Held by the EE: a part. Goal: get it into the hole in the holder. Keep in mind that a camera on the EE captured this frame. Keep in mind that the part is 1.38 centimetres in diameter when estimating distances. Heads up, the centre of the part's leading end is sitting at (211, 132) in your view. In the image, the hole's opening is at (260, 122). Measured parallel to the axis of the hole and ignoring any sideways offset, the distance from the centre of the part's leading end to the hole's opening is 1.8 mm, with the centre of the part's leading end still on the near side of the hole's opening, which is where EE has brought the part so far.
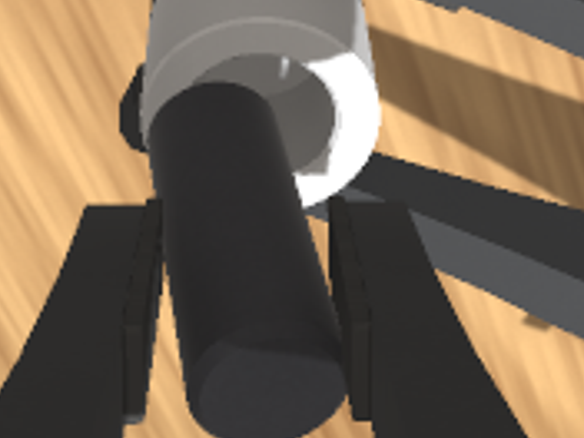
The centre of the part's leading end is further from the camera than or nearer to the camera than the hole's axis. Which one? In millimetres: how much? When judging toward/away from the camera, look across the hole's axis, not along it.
0.1 mm nearer
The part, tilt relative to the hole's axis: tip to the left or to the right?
Left
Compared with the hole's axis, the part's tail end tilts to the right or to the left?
Right
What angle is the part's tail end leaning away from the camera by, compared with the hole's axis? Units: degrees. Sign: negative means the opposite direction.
0
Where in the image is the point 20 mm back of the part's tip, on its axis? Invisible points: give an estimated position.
(241, 259)
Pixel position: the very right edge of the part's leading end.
(267, 127)
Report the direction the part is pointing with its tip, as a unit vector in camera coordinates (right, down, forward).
[-0.16, -0.45, 0.88]
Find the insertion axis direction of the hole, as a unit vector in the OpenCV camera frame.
[-0.01, -0.46, 0.89]
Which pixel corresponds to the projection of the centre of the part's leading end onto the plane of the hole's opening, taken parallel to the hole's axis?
(212, 121)
